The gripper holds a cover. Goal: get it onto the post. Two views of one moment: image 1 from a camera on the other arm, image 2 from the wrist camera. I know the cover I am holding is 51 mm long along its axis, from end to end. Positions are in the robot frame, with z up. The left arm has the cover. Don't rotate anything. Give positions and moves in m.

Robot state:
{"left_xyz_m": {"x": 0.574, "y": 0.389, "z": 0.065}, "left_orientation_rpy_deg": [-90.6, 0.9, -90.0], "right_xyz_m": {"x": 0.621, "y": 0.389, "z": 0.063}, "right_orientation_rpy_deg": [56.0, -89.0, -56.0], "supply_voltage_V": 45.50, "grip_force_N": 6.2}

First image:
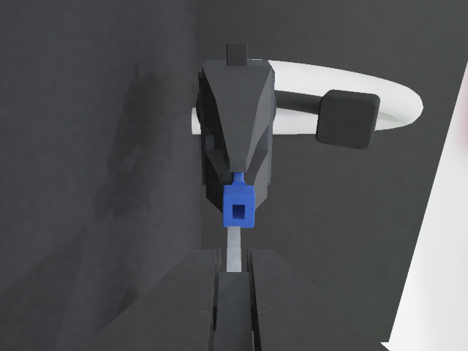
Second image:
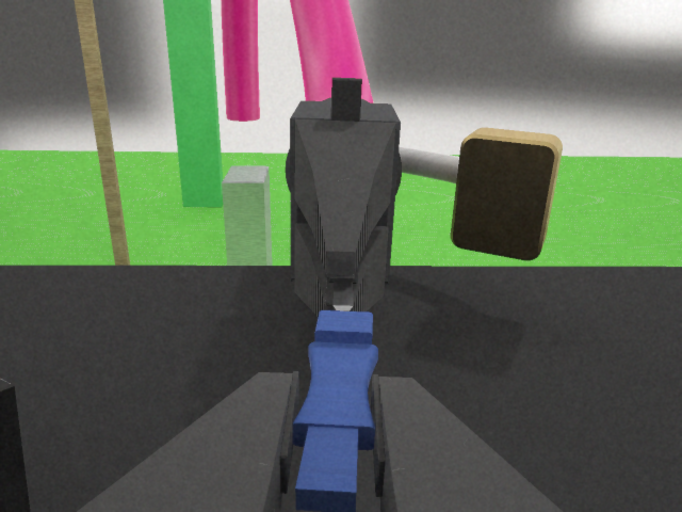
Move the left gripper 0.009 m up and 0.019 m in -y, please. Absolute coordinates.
{"x": 0.574, "y": 0.370, "z": 0.074}

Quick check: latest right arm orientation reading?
[56.0, -89.0, -56.0]
